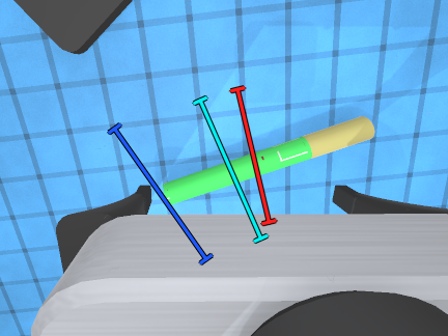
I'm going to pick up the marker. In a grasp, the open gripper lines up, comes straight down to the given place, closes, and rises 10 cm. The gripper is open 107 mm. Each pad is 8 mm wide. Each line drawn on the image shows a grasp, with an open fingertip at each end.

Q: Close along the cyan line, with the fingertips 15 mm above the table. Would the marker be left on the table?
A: Yes
